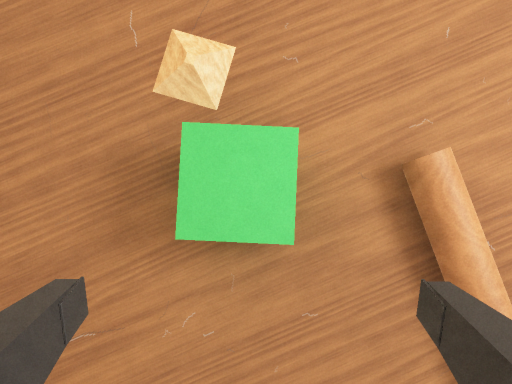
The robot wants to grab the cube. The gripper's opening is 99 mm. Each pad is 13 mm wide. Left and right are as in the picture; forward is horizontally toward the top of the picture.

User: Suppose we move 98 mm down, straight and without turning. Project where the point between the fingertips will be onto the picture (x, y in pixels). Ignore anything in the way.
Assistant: (253, 260)

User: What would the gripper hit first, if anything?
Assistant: Nothing

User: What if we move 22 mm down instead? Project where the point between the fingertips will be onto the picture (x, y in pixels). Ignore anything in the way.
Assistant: (253, 284)

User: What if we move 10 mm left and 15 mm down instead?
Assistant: (222, 287)

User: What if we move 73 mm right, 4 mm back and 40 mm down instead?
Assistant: (435, 285)
